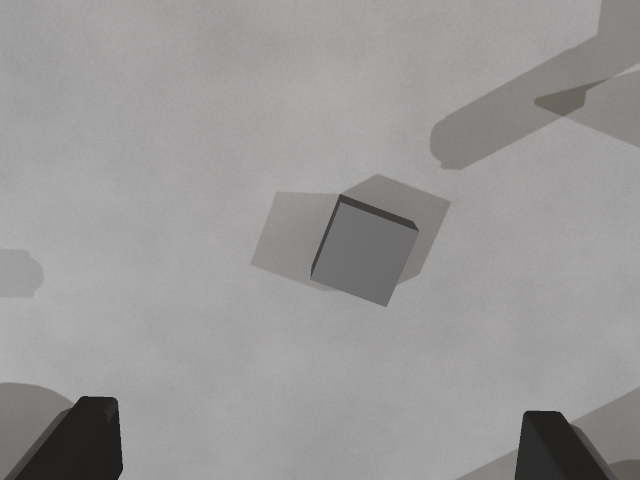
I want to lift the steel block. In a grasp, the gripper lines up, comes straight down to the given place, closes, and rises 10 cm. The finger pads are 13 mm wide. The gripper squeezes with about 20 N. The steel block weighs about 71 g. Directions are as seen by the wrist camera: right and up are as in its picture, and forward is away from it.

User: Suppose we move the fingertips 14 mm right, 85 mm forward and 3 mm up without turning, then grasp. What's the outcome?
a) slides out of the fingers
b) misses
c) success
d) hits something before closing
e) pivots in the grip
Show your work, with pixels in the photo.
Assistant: Open fingertips: [253, 337] and [470, 343]
Their height above the table: 7 mm
Way in: clear.
Between the pads: nothing. They close 8 mm to the side of it.
Answer: b

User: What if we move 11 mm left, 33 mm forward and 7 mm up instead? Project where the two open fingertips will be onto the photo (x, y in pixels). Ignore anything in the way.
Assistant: [123, 359] and [422, 368]

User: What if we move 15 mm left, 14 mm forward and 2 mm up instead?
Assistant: [70, 400] and [418, 411]
